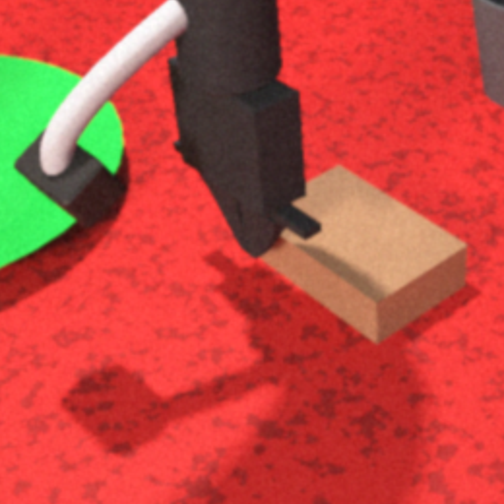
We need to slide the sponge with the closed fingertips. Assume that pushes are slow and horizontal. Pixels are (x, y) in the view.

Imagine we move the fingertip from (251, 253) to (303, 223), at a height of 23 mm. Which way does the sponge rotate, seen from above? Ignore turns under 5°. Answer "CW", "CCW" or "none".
CW
